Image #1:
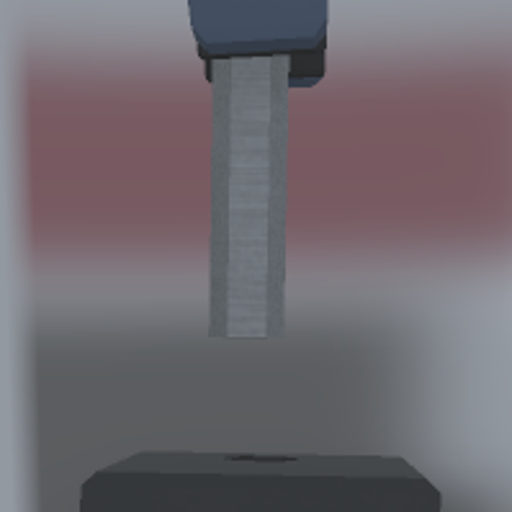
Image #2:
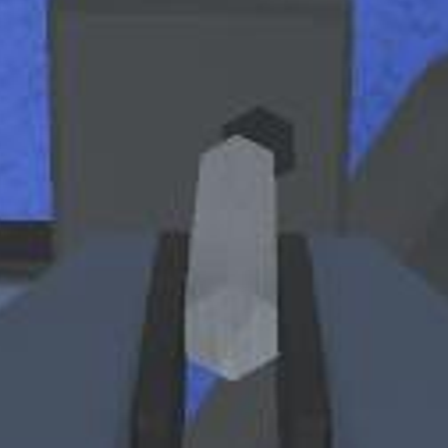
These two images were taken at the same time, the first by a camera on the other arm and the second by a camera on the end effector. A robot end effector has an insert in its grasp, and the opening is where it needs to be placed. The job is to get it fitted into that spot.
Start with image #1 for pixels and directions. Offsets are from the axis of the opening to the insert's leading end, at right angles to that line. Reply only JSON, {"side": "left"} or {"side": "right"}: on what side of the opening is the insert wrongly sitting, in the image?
{"side": "left"}
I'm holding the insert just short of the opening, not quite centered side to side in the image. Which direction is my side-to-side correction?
Rightward.
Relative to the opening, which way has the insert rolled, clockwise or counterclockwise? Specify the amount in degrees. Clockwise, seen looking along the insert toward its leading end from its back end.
counterclockwise, 3°
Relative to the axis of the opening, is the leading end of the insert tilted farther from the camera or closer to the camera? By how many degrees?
farther, 1°
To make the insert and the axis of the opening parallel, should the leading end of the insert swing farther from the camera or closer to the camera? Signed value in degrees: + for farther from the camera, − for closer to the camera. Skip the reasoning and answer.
-1
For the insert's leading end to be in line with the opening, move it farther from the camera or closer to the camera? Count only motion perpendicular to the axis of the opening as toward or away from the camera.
farther
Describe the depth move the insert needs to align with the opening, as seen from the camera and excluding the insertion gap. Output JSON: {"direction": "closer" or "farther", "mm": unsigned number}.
{"direction": "farther", "mm": 2}
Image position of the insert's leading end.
(246, 337)
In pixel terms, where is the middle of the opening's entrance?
(260, 458)
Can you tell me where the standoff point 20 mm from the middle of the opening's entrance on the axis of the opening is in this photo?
(263, 269)
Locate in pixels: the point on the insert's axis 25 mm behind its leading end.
(250, 93)
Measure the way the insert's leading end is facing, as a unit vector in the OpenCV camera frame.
[-0.02, 1.00, 0.06]
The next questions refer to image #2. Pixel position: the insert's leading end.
(238, 173)
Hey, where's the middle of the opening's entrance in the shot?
(259, 147)
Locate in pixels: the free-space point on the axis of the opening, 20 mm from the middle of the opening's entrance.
(261, 217)
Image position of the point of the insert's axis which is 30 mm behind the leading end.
(232, 304)
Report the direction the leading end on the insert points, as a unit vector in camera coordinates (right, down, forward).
[0.01, -0.31, 0.95]
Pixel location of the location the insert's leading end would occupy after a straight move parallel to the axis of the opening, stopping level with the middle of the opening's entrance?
(238, 131)
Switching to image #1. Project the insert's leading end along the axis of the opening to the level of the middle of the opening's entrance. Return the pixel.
(244, 459)
